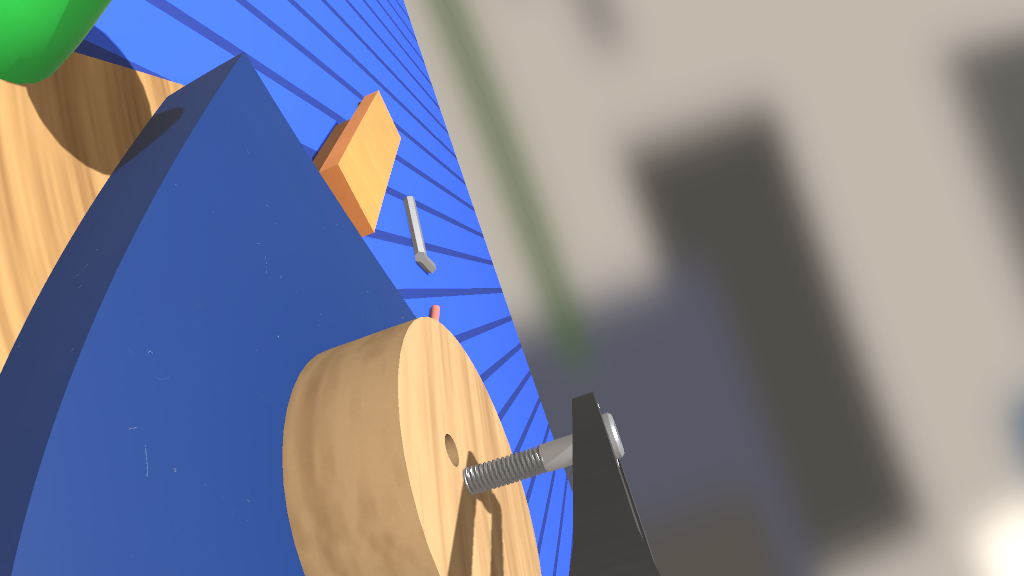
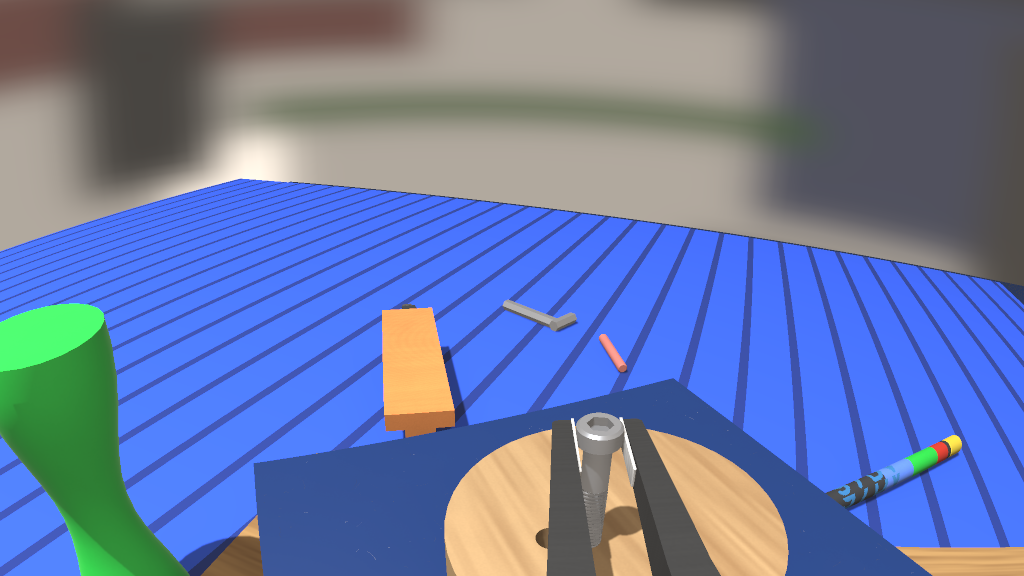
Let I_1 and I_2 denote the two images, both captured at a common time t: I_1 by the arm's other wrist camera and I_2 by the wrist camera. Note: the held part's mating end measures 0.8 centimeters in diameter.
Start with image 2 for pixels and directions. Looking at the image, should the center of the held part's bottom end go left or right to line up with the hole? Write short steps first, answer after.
Leading end at (587, 539), hole at (550, 538)
Gap along the axis ≈ 0.2 mm
Pushed straight in, it lands at (587, 540)
Its miss has a component of 37.0 px right
Scale that way ≈ 3.39 px/mm
Offset = 37.0 / 3.39 = 10.9 mm
So: left
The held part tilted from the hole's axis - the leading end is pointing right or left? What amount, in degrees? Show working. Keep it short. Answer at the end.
Leading end at (587, 539)
30 mm back along its center line: (596, 461)
If it were straight, that would be at (598, 461)
The difference has a component of 2.1 px left
At about 3.75 px/mm, that's 2.1 / 3.75 = 0.6 mm
Its rear end leans asin(0.6 / 30) = 1° that way, so its leading end points right
So: right, 1°
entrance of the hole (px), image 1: (452, 450)
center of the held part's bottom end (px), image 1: (468, 481)
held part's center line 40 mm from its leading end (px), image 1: (610, 436)
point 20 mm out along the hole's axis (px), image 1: (523, 428)
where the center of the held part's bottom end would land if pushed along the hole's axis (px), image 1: (467, 481)
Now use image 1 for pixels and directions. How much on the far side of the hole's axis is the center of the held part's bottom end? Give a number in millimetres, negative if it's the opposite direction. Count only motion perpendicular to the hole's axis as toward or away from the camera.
5.6
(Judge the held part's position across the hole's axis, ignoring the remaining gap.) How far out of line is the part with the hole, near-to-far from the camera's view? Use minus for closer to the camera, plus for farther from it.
+5.6 mm
